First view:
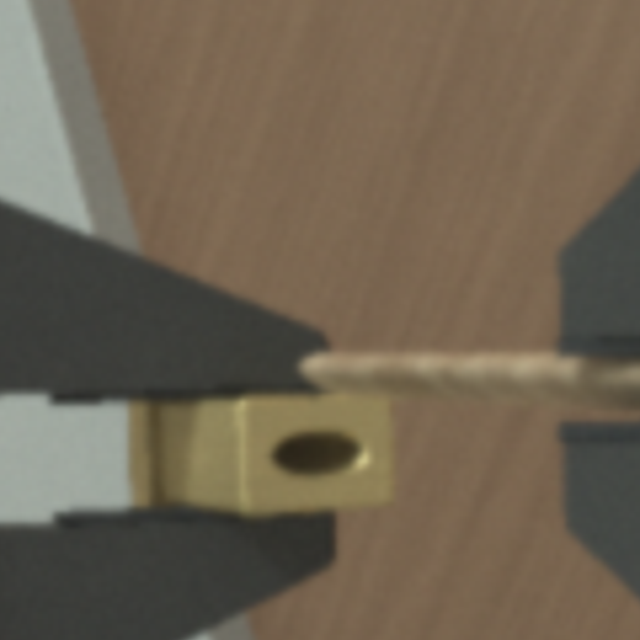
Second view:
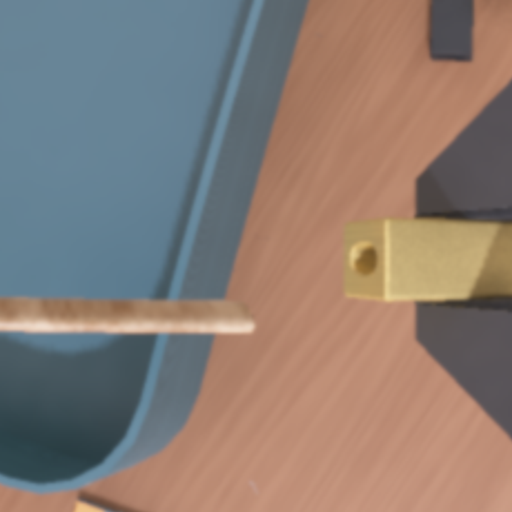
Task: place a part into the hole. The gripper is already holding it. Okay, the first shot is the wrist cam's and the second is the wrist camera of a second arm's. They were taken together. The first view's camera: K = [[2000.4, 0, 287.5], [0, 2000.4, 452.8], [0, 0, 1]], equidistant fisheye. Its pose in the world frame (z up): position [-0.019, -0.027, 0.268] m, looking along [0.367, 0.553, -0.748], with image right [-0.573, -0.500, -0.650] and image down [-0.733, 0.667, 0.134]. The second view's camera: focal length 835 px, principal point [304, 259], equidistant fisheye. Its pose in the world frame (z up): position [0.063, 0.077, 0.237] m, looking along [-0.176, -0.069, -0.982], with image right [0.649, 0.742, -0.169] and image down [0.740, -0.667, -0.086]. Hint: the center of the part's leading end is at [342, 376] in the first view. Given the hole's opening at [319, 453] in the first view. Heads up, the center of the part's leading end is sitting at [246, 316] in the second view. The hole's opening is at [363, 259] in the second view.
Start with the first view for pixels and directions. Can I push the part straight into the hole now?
Not yet. Roll the part 15° anticlockwise, as seen from its back end. Shift the part 6.9 mm toward the bottom of the picture and 5.1 mm away from the viewer. Then push it straight in.
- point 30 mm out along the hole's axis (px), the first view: [463, 460]
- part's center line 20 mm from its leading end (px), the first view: [441, 378]
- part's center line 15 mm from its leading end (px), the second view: [125, 315]
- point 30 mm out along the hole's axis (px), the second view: [140, 259]
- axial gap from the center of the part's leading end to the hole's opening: 17.3 mm
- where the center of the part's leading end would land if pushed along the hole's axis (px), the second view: [376, 313]
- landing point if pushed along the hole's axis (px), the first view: [269, 379]
